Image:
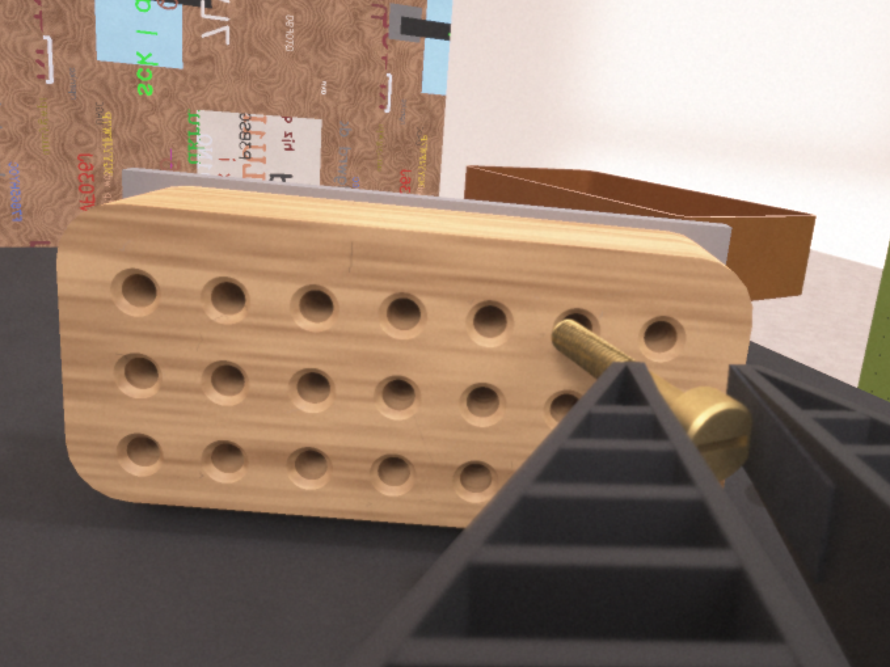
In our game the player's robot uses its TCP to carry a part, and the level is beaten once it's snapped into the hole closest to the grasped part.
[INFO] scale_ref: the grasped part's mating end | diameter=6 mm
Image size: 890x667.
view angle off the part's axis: 34°
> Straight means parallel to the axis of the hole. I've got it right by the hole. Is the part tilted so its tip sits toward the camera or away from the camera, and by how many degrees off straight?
Tip toward the camera, 9°
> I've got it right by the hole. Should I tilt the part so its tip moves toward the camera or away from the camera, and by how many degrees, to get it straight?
Tip away from the camera, 9°
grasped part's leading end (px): [565, 334]
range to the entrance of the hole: 14.2 cm
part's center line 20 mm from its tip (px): [625, 377]
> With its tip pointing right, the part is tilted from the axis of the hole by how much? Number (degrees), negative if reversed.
-22
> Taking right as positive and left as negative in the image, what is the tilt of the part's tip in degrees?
-22°
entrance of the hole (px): [576, 331]
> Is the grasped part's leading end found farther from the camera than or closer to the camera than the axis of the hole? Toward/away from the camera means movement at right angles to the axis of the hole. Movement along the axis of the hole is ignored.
closer
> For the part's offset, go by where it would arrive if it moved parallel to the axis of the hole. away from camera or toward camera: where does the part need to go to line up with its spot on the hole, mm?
away from camera, 2 mm
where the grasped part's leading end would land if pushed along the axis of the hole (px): [562, 323]
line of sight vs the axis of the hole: 18°
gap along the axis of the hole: 7 mm
